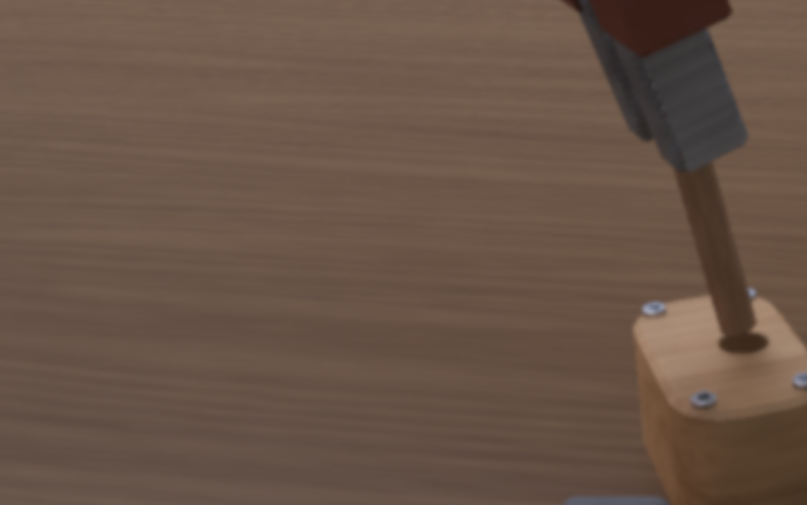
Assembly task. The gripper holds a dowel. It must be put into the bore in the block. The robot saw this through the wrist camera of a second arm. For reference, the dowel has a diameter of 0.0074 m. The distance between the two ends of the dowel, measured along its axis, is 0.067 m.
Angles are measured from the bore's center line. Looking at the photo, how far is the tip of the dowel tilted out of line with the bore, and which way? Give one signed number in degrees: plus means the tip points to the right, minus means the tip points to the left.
11°
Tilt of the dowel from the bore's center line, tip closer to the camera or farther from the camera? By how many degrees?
farther, 1°
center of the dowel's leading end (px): [738, 326]
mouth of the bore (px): [743, 341]
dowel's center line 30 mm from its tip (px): [699, 188]
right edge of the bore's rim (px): [768, 340]
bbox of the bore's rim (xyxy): [718, 330, 768, 353]
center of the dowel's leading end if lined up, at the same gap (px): [742, 325]
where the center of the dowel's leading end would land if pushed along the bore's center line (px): [739, 342]
